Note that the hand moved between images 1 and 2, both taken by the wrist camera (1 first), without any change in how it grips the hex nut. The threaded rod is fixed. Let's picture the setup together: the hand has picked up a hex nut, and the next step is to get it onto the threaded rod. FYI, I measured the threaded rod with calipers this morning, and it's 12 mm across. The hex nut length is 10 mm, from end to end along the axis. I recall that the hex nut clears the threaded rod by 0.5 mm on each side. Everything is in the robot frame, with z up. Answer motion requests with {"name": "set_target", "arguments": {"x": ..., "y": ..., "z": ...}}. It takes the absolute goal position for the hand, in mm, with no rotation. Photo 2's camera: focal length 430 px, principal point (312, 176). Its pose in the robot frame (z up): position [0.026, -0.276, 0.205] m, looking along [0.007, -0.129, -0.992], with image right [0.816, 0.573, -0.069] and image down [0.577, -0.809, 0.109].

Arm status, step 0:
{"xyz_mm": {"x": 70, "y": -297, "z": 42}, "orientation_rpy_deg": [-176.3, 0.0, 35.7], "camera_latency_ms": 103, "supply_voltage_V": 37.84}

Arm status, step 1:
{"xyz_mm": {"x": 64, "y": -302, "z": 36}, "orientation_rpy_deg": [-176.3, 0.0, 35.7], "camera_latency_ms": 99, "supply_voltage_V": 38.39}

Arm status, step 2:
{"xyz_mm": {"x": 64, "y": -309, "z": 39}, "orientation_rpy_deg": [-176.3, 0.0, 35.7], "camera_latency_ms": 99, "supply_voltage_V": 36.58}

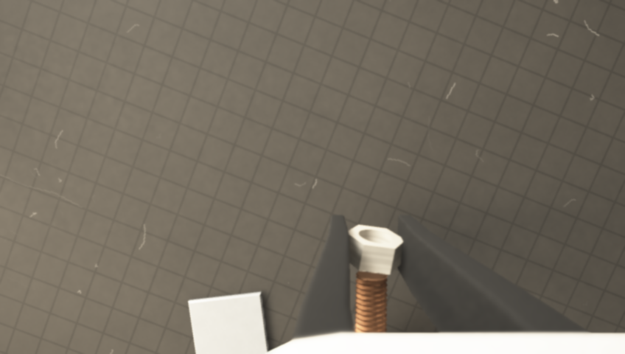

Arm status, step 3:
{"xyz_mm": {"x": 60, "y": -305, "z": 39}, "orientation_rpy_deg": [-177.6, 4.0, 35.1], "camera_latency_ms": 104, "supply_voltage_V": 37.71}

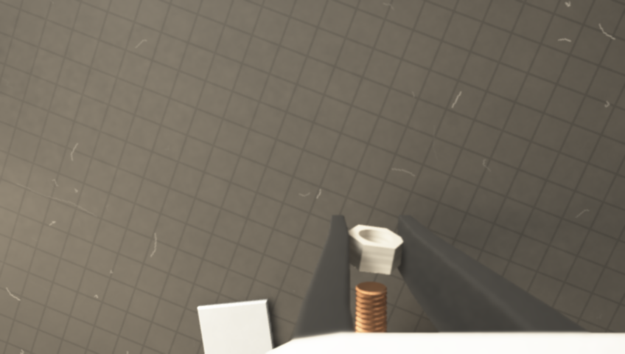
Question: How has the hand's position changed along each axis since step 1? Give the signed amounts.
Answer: {"x": -4, "y": -3, "z": 3}
